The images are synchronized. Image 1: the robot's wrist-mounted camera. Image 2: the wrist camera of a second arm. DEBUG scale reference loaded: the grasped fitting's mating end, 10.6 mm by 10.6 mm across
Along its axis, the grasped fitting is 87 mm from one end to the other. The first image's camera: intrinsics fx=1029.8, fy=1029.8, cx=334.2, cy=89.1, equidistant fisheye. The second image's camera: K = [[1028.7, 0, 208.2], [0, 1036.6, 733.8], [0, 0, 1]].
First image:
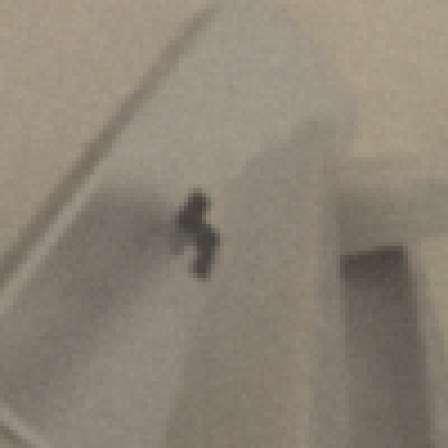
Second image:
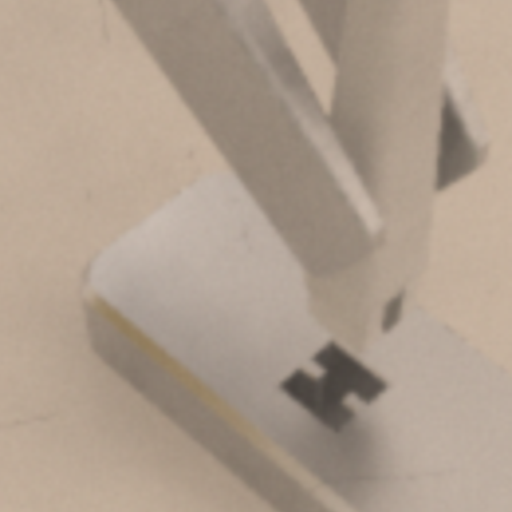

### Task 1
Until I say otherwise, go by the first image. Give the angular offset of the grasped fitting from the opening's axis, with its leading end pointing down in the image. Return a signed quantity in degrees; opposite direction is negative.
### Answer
-2

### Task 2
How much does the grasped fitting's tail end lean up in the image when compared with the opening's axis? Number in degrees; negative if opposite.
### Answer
-2

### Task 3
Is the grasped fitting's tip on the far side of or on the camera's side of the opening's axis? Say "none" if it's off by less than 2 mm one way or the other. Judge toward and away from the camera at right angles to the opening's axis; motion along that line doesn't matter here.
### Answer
none

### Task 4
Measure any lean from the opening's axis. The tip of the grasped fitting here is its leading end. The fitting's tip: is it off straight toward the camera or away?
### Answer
Away, by 2°.

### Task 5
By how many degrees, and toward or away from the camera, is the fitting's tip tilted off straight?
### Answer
2 degrees, away from the camera.

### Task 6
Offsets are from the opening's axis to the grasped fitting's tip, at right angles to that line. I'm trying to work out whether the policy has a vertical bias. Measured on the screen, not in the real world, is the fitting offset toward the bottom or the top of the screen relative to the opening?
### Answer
Top
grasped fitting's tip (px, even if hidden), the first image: (233, 215)
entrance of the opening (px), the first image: (203, 236)
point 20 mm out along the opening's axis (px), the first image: (274, 226)
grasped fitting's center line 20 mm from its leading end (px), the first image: (308, 208)
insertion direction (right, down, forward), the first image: [-0.64, 0.19, 0.74]
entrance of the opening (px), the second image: (333, 383)
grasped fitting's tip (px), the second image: (359, 325)
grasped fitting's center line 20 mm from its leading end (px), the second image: (374, 205)
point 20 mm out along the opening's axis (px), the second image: (349, 284)
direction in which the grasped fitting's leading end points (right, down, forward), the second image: [0.04, 0.38, 0.92]
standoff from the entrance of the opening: 11.0 mm
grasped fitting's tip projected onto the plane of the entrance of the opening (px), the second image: (350, 377)
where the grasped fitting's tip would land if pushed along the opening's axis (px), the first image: (196, 221)
